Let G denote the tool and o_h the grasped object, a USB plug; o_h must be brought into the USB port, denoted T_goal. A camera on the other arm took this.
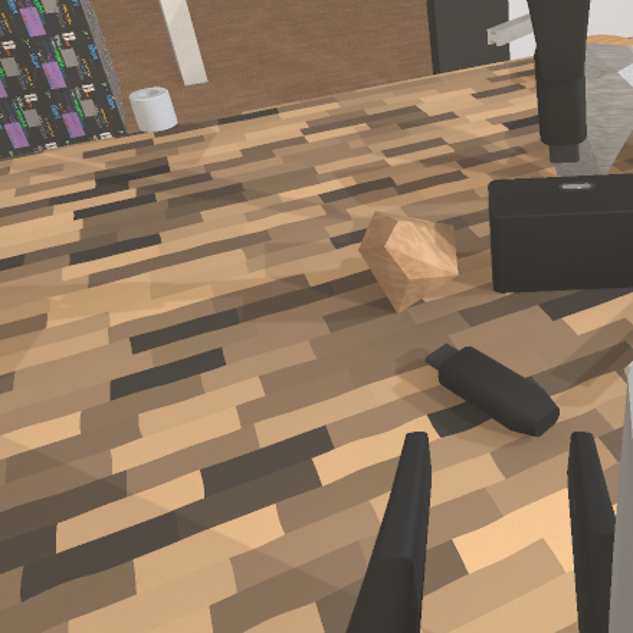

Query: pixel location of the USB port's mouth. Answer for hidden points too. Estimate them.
[576, 186]

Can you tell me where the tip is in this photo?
[564, 160]

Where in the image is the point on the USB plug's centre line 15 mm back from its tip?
[562, 111]

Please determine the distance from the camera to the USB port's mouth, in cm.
21.0 cm

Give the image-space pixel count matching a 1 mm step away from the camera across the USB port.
1.6

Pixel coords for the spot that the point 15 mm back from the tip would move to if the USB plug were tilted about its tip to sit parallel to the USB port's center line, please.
[565, 109]

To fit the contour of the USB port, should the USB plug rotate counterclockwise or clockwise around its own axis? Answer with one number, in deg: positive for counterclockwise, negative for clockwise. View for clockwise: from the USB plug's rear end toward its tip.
7

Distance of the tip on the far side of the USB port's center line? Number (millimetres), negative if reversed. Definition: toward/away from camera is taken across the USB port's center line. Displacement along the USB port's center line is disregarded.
-6

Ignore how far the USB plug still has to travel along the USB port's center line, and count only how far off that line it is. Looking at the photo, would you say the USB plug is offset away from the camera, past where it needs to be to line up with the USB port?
No

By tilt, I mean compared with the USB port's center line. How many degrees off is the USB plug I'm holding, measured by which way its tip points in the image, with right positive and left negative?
3°

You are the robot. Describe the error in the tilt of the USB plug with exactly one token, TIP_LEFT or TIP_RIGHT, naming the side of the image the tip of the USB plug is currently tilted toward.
TIP_RIGHT

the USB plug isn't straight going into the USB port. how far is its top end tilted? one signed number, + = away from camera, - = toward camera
-6°

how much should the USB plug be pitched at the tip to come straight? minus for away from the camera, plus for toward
+6°

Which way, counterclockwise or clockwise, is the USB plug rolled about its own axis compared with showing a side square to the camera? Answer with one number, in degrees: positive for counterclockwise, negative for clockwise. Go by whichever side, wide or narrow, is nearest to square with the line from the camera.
-3
